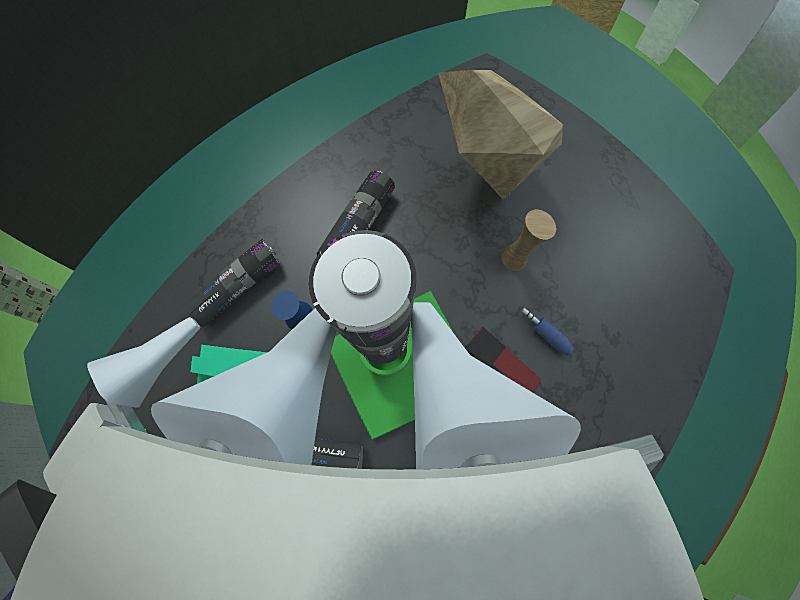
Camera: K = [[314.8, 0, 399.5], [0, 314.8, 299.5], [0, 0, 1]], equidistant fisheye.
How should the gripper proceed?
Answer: It's lined up and straight, so guide it straight in.
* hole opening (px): [385, 348]
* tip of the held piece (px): [381, 338]
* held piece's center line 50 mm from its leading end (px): [370, 305]
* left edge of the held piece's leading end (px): [356, 337]
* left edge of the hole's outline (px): [363, 348]
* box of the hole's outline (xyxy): [363, 326, 407, 370]
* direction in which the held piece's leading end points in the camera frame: [0.00, 0.28, 0.96]
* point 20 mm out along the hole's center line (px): [382, 342]
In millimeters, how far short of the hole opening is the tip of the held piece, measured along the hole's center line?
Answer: Unclear when looking along the axis: probably 27 to 44 mm. A look from the side would settle it.
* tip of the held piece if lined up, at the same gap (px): [381, 338]
